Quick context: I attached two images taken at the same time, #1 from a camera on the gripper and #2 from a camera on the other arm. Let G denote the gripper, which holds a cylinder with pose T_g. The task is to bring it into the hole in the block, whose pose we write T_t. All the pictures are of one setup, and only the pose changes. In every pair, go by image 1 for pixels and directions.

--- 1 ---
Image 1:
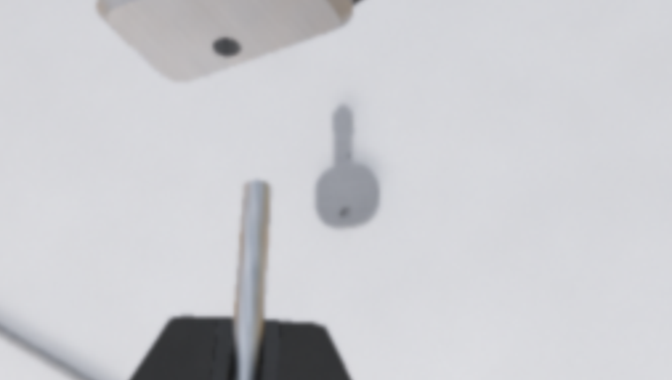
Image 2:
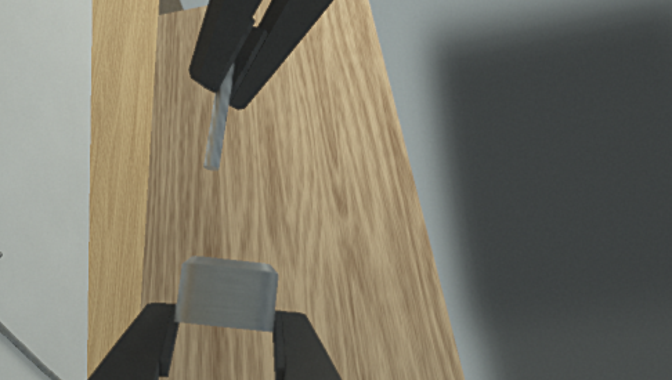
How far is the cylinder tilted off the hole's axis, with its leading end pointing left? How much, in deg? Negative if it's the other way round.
0

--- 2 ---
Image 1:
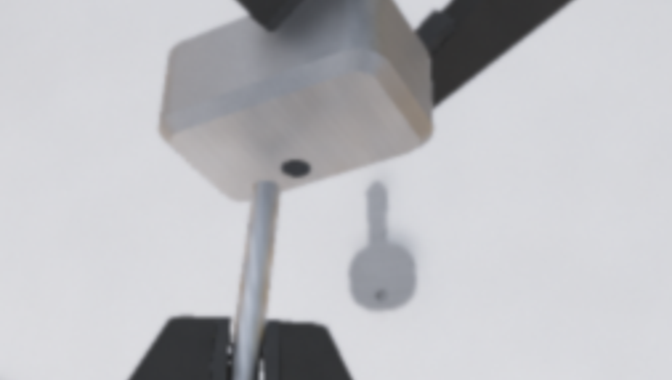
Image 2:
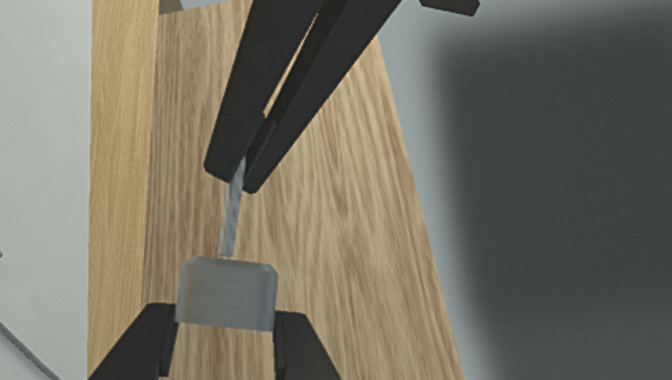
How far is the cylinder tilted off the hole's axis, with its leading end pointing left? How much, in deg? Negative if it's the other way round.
-3

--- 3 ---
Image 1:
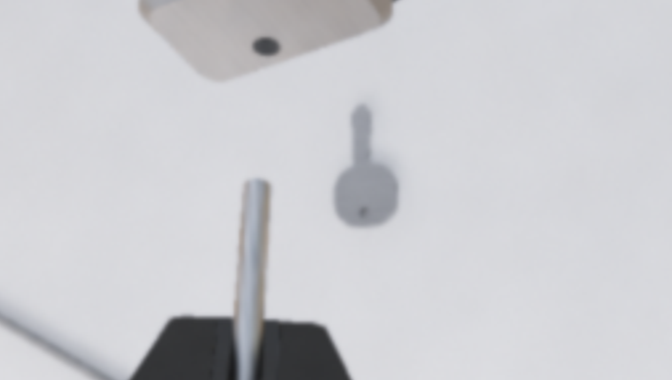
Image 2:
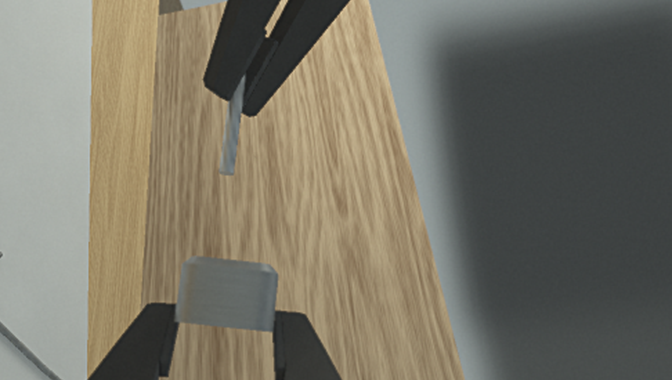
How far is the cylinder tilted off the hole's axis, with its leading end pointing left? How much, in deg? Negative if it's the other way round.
0
